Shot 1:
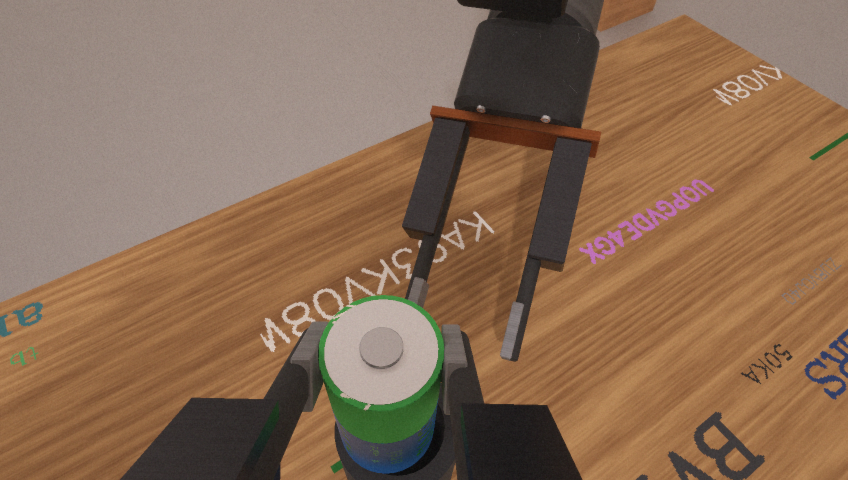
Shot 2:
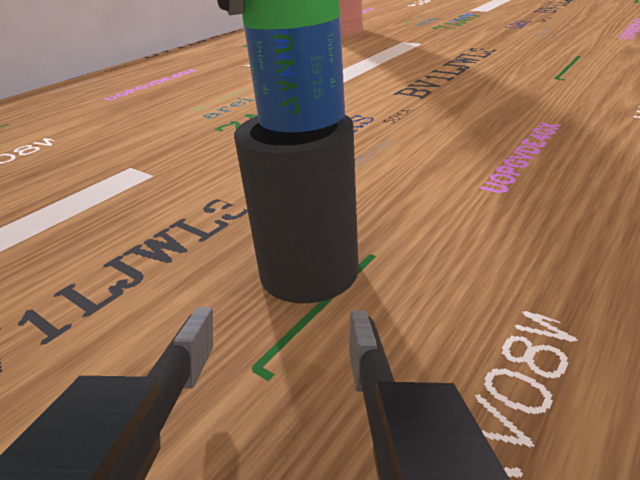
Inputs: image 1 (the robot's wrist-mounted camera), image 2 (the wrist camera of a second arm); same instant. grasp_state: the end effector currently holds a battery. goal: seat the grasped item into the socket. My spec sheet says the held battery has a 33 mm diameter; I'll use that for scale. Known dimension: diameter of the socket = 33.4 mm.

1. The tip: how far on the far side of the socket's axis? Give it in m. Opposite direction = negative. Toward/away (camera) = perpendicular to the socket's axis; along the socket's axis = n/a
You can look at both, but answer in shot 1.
-0.0001
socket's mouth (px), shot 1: [398, 426]
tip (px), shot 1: [387, 424]
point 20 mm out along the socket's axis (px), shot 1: [397, 406]
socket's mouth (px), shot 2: [293, 127]
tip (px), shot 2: [301, 116]
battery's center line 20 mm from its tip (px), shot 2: [296, 62]
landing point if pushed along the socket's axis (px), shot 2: [302, 125]
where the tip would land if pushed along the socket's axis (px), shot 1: [387, 427]
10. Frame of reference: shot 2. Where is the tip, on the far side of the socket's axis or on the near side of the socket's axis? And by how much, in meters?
far side, 0.0014 m
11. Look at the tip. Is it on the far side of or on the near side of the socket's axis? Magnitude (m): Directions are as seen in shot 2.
far side, 0.0014 m
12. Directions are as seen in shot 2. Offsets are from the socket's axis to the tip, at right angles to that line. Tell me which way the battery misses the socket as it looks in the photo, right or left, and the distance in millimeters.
Right, 3.6 millimeters
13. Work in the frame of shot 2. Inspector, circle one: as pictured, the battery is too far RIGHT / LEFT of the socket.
Right
